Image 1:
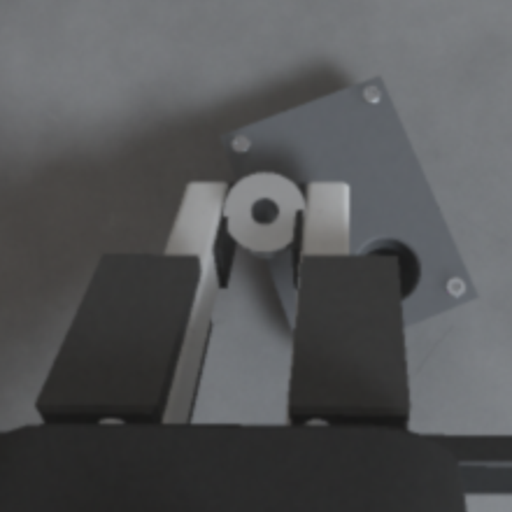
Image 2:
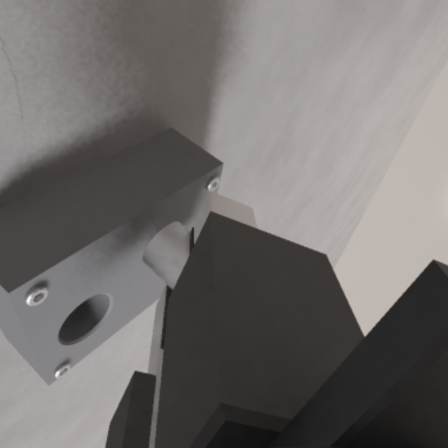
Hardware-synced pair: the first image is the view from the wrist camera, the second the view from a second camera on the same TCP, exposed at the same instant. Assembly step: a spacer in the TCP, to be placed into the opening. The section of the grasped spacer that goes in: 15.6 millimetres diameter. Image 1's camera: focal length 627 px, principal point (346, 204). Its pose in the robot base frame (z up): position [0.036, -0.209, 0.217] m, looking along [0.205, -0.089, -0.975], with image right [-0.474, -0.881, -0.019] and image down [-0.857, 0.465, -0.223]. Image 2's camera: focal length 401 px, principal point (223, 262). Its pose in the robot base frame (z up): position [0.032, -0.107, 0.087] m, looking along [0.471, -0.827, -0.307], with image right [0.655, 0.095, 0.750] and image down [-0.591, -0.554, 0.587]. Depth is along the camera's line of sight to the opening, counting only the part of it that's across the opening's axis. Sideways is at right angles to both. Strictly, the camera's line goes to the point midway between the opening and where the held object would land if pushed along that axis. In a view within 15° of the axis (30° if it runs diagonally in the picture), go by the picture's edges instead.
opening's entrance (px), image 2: (87, 319)
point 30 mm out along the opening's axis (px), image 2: (152, 383)
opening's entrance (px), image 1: (386, 269)
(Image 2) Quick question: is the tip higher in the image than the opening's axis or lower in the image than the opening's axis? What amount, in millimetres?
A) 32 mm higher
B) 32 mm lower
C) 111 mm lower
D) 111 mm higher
A
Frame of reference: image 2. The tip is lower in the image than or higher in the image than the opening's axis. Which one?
higher
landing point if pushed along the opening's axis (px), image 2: (139, 224)
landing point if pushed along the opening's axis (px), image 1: (272, 238)
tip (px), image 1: (268, 232)
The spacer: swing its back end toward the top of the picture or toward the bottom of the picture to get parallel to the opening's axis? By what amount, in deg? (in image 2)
2° up
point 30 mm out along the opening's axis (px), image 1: (391, 255)
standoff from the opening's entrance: 10 mm
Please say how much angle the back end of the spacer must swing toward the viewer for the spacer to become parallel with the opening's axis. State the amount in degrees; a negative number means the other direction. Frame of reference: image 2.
6
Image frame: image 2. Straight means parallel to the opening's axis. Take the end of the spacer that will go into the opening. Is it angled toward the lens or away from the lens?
Toward the lens
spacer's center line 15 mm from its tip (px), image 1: (266, 220)
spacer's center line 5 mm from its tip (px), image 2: (174, 254)
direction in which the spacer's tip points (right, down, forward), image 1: [-0.08, 0.27, 0.96]
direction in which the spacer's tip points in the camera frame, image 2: [-0.73, -0.65, 0.21]
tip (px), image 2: (162, 242)
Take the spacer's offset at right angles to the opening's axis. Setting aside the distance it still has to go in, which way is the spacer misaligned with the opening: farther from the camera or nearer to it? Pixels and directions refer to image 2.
Nearer
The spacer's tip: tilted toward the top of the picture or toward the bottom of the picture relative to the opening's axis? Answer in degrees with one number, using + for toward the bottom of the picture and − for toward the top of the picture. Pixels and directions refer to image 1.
3
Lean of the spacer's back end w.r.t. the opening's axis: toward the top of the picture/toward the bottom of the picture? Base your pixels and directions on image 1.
up
